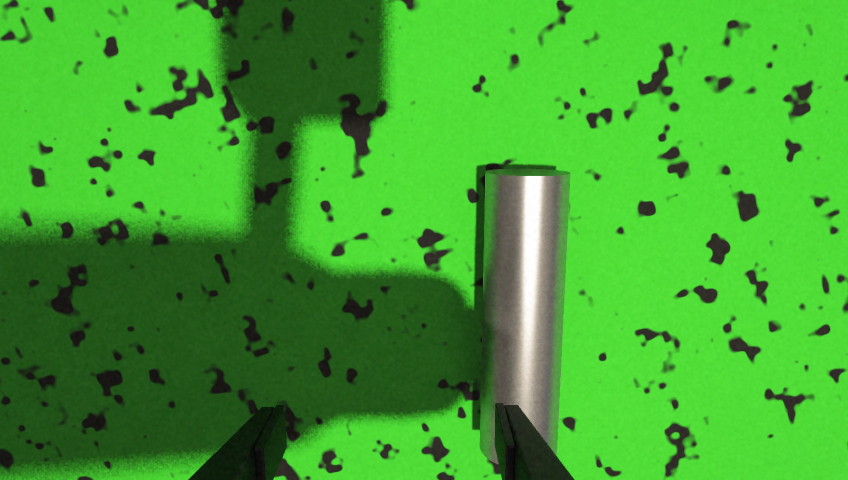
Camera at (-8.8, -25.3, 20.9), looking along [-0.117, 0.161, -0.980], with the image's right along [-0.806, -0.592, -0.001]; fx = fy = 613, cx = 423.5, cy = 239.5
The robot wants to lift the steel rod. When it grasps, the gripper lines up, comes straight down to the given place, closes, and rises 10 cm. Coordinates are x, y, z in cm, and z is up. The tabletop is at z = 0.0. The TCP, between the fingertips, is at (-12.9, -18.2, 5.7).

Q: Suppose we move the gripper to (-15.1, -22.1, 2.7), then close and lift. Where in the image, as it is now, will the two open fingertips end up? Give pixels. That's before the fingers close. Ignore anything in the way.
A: (433, 322) and (613, 320)

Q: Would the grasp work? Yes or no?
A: No
